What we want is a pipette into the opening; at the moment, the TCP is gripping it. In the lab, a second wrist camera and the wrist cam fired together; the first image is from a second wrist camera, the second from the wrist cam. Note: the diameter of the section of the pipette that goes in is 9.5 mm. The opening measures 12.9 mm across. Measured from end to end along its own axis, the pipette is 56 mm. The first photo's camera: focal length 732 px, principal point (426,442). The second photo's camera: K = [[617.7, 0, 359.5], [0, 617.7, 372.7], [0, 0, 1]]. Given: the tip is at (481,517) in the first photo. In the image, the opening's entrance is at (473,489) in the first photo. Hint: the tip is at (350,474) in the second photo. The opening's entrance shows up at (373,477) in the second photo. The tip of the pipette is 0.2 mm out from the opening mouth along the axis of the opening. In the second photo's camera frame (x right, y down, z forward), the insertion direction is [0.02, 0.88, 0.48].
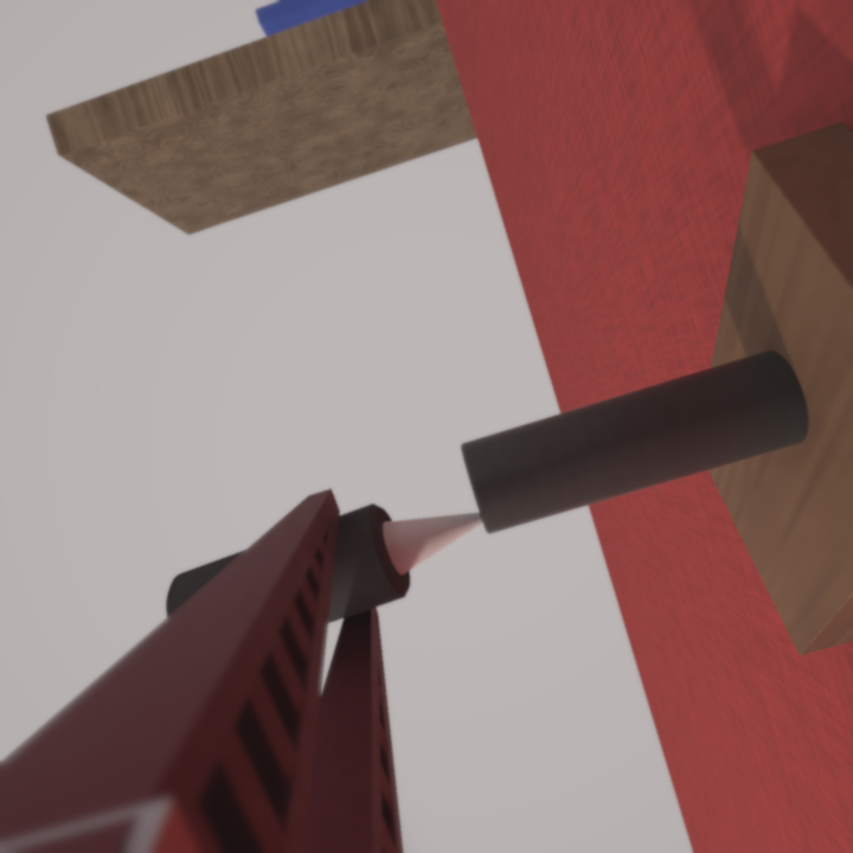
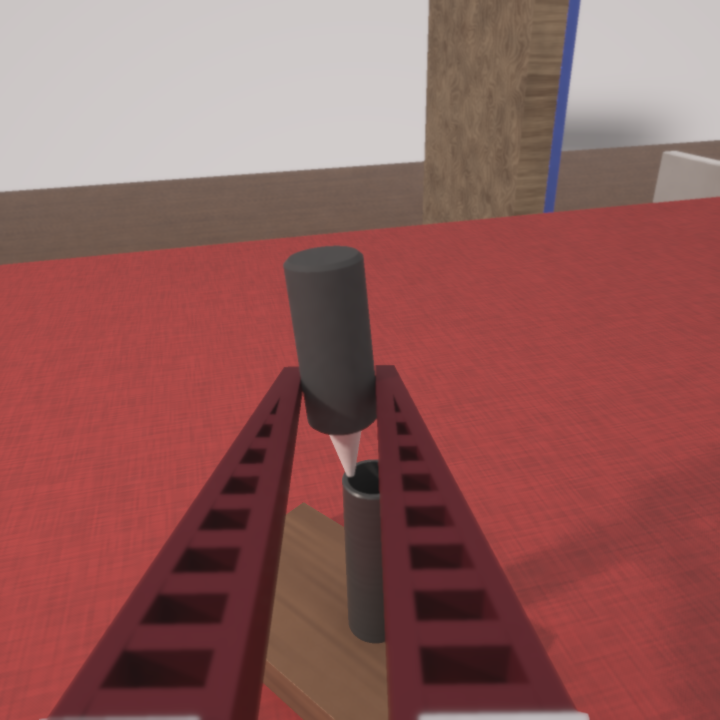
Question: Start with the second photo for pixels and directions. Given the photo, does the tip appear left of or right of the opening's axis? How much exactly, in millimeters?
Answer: 5.7 mm left
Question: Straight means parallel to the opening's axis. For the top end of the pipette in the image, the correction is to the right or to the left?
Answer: right
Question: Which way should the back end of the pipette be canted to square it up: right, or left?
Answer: It should be canted right.
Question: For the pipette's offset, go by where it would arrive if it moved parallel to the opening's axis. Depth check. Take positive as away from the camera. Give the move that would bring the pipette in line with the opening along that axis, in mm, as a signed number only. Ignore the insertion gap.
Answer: -1.1
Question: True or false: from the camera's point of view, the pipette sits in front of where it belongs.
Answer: False
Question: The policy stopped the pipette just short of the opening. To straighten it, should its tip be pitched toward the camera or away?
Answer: Its tip should be pitched away from the camera.
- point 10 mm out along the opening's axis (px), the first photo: (416,506)
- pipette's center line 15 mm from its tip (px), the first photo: (399,546)
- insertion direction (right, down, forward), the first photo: [0.95, -0.29, -0.07]
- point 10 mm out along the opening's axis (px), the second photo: (373,444)
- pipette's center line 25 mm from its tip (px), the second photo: (339,385)
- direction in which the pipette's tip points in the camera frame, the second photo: [0.10, 0.89, 0.44]
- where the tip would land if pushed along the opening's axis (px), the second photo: (350,475)
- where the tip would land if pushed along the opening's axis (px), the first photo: (482,517)
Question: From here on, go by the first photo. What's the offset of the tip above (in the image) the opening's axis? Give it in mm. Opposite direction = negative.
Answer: -4.9
